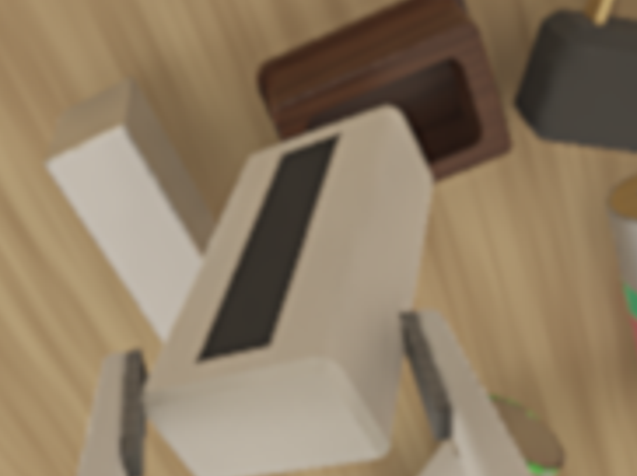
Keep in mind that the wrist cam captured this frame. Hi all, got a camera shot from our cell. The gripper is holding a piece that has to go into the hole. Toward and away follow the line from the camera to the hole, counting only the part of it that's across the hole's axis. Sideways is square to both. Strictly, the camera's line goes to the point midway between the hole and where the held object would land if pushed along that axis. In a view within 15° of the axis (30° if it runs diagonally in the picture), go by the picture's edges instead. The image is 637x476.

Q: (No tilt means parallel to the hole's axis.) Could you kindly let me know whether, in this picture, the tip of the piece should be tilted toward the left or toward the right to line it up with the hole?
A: The tip should be tilted toward the left.
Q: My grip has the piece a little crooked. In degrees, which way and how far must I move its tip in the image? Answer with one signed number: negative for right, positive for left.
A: 19°
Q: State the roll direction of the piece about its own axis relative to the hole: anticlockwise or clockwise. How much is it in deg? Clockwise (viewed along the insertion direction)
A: 5° anticlockwise
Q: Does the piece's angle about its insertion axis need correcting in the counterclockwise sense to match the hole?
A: No.
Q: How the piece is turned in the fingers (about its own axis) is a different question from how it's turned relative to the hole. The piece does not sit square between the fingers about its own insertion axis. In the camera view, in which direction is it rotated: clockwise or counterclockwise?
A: Counterclockwise
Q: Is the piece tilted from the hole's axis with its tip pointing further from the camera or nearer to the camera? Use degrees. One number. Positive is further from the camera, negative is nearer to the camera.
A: -1
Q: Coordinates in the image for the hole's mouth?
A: (394, 131)
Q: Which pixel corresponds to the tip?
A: (339, 169)
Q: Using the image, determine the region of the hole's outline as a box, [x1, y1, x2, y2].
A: [300, 52, 487, 203]
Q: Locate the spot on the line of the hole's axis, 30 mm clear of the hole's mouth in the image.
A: (431, 203)
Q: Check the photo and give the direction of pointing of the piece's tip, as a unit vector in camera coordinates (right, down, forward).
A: [0.27, -0.64, 0.72]
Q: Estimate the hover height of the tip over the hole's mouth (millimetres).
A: 10.0
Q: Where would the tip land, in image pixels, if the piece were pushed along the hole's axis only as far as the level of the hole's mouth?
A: (331, 147)
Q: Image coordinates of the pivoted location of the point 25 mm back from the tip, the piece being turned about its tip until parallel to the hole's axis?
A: (361, 237)
